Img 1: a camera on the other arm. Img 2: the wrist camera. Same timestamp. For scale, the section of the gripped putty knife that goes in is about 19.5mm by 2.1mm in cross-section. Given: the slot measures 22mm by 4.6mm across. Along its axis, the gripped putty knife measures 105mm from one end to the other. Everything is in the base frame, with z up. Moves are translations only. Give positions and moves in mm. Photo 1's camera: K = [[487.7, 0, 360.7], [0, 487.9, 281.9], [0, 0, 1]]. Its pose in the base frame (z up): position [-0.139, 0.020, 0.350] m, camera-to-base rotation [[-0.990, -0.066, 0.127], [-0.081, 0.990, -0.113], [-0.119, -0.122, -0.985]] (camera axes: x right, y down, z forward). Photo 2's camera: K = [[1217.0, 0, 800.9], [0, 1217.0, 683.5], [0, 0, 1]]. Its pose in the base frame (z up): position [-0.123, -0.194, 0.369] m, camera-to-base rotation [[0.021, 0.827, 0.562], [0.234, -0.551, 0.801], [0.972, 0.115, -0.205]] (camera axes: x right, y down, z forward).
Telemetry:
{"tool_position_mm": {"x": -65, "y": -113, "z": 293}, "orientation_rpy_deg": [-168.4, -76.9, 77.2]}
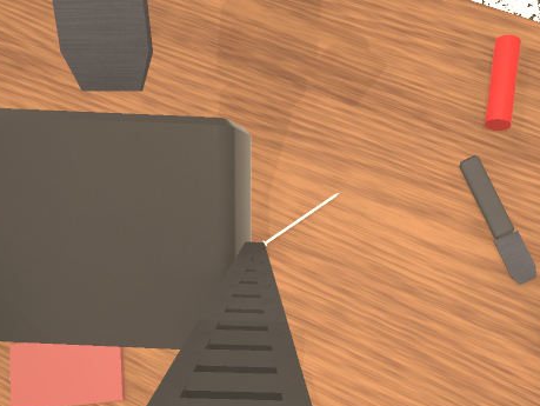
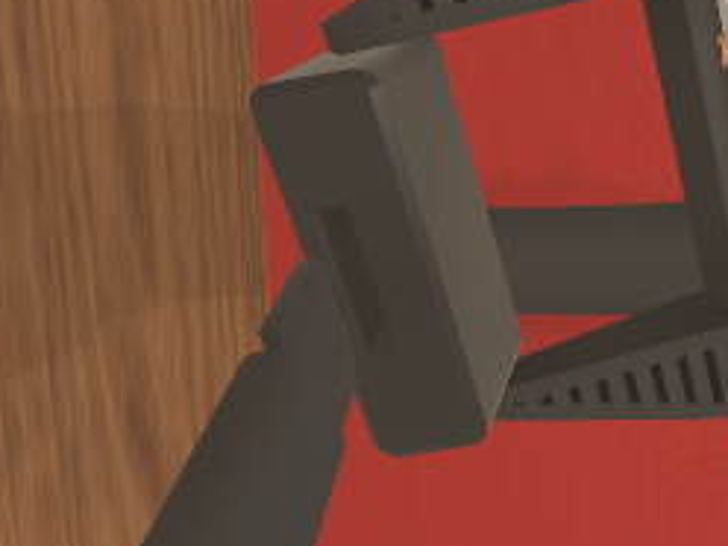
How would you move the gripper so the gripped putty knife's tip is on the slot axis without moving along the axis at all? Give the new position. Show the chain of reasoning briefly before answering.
Now at {"x": -65, "y": -113, "z": 293}
Move by {"x": -2, "y": 1, "z": 2}
x: -65 - 2 = -67
y: -113 + 1 = -112
z: 293 + 2 = 295
Answer: {"x": -67, "y": -112, "z": 295}
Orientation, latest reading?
[-168.4, -76.9, 77.2]
